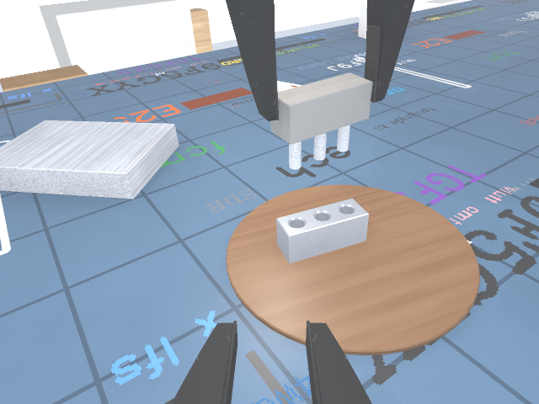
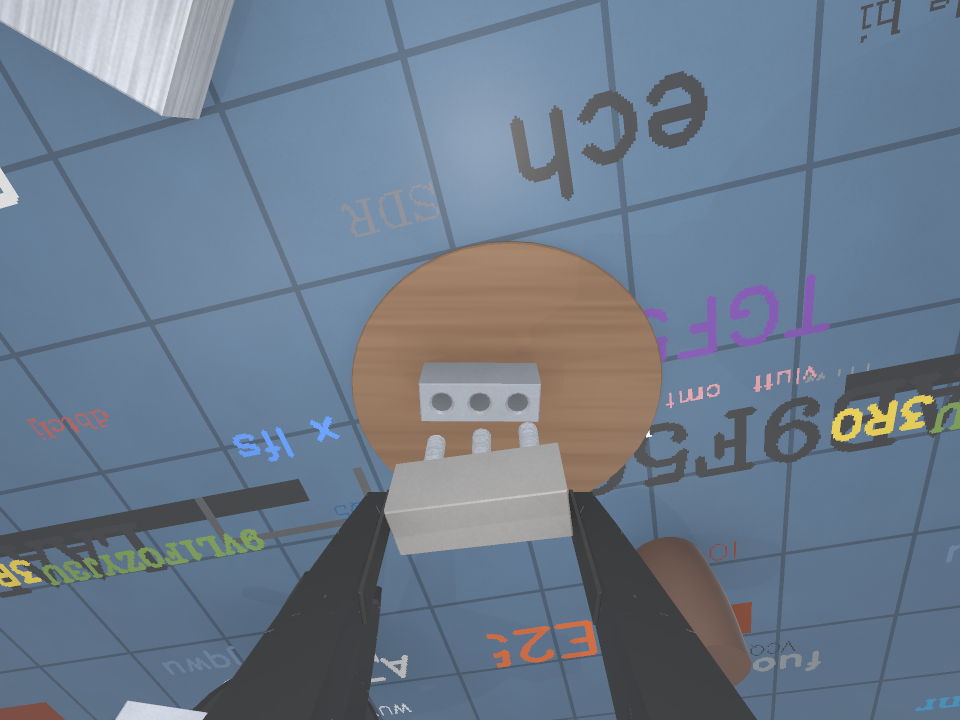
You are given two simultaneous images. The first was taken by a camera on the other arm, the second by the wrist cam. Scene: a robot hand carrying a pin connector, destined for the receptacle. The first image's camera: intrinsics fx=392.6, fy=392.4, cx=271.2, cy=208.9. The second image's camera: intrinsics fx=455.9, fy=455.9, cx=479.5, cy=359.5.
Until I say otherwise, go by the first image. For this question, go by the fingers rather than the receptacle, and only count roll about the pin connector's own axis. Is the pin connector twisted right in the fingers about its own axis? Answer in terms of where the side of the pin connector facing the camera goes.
Yes

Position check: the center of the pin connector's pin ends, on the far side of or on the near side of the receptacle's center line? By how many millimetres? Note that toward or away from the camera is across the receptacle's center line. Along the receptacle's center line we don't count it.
Far side, 5.2 mm

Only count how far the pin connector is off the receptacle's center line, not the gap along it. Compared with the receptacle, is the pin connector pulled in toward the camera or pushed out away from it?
Pushed out

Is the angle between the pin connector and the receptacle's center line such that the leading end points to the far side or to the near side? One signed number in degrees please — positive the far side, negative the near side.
3.0

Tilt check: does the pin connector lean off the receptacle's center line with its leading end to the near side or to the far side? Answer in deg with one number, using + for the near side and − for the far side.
-3.0

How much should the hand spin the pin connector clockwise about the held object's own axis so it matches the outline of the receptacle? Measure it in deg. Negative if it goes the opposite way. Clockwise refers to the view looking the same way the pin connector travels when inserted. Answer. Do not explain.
10.6

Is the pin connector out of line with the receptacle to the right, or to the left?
left

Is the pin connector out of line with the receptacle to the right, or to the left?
left

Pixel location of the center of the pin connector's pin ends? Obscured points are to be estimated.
(319, 157)

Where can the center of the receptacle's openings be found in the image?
(322, 215)

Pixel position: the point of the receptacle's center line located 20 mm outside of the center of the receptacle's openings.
(323, 175)

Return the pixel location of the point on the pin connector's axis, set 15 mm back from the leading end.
(320, 123)

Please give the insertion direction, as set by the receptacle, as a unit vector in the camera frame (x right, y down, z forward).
[0.05, 0.82, 0.57]

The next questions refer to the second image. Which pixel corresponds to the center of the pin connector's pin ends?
(481, 435)

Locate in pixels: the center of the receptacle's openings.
(479, 403)

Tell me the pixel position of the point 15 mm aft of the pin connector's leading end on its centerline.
(480, 476)

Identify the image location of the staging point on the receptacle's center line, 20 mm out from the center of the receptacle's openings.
(479, 441)

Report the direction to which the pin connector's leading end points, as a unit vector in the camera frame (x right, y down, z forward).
[0.02, -0.48, 0.88]

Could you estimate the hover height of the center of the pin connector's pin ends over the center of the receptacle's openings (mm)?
25.4 mm

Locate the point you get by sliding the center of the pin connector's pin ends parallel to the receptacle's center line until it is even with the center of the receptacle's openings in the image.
(482, 388)

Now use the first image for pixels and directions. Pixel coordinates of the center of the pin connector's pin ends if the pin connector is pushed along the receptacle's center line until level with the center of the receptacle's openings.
(318, 208)

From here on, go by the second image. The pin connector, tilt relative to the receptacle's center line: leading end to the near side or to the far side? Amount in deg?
Near side, 3.0°

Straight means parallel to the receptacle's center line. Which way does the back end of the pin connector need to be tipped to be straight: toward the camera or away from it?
The back end needs to be tipped toward the camera.
